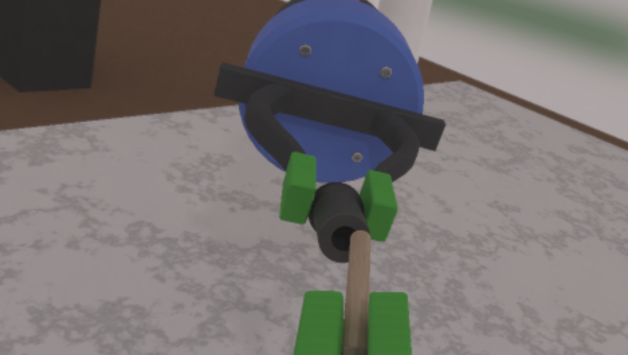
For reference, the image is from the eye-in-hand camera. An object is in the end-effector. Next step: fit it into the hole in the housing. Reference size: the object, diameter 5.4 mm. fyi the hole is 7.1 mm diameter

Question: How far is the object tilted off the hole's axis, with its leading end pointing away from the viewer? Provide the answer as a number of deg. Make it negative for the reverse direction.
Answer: -7

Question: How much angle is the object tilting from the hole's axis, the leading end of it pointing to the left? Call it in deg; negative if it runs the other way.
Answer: -12

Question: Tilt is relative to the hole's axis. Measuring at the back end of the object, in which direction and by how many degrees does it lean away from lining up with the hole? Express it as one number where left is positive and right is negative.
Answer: +12°

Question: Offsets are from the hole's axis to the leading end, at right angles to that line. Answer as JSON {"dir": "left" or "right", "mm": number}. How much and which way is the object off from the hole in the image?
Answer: {"dir": "right", "mm": 4.1}
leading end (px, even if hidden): [360, 238]
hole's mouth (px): [344, 238]
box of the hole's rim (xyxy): [331, 225, 357, 251]
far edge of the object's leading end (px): [363, 244]
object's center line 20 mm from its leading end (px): [358, 283]
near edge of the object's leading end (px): [358, 231]
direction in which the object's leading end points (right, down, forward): [0.03, -0.36, 0.93]
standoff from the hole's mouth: 0.7 mm
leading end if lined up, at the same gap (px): [344, 239]
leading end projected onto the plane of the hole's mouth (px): [360, 237]
